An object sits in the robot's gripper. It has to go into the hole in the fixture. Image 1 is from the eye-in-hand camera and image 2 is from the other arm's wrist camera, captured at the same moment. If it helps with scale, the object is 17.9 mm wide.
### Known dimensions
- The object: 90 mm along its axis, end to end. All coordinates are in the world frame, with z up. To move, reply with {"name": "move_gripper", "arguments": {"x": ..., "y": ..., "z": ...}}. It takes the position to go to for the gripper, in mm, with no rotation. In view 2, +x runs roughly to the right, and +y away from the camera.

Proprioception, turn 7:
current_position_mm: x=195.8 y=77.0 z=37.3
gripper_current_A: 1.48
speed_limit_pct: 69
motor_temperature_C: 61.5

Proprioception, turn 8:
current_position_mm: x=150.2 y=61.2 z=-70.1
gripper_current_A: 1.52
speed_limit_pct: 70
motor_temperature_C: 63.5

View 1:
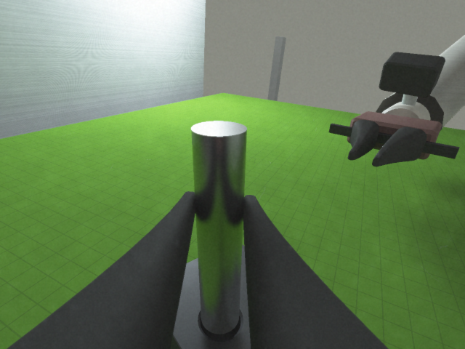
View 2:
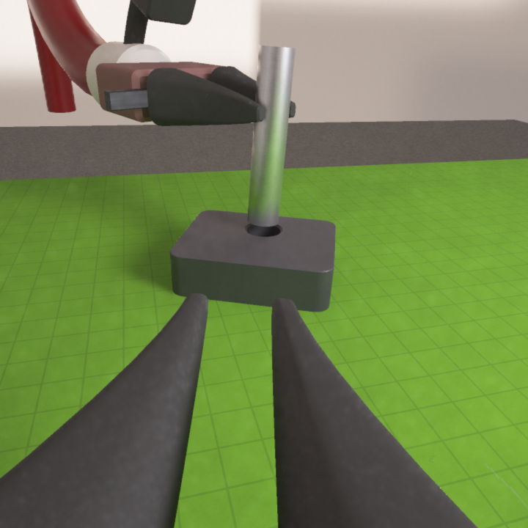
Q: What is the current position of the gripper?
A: x=150.2 y=61.2 z=-70.1
